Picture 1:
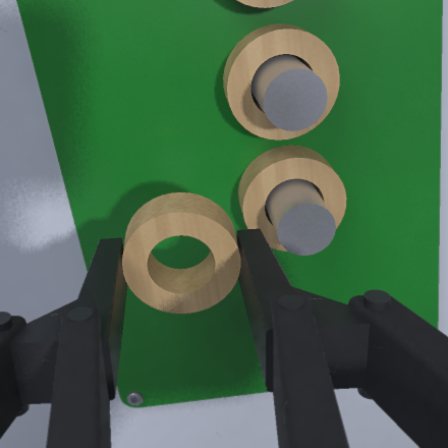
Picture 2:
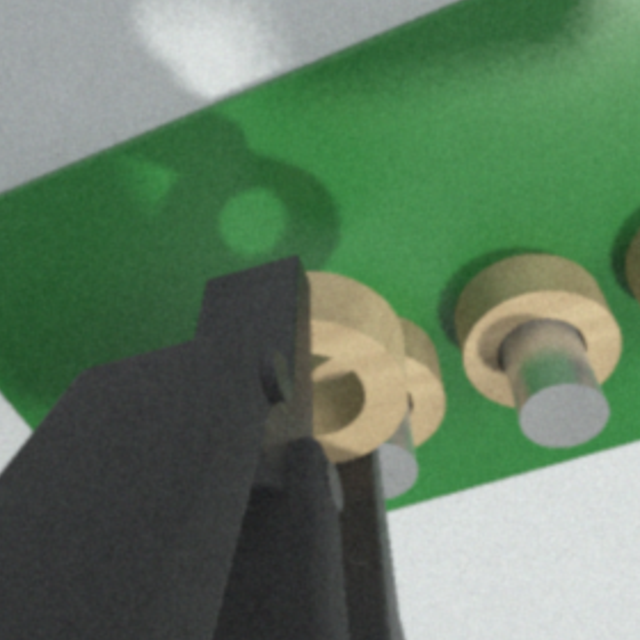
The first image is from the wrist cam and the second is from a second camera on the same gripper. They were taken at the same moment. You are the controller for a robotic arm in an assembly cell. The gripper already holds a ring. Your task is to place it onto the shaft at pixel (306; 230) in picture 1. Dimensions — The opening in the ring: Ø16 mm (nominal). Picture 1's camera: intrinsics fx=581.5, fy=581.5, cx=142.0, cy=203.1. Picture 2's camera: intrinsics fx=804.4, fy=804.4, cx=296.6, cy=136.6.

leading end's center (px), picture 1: x=180, y=242
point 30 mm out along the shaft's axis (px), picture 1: x=339, y=295
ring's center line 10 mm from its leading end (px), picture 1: x=181, y=263
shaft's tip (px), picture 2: x=375, y=471
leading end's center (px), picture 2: x=313, y=342
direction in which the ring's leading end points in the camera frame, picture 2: [0.06, -0.46, 0.88]
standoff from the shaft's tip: 0.7 mm
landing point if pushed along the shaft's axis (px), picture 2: x=313, y=339
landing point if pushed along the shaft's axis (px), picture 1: x=180, y=240
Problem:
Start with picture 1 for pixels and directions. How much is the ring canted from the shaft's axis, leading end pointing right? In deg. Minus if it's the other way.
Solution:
+1.2
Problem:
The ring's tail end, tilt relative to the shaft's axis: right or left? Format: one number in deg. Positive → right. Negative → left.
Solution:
-1.2
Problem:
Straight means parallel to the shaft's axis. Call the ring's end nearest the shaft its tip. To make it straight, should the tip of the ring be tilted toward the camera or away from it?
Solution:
The tip should be tilted 2.0° away from the camera.
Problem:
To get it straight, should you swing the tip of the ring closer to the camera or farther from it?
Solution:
farther
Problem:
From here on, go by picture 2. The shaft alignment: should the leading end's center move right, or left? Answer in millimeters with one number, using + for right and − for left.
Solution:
+9.3
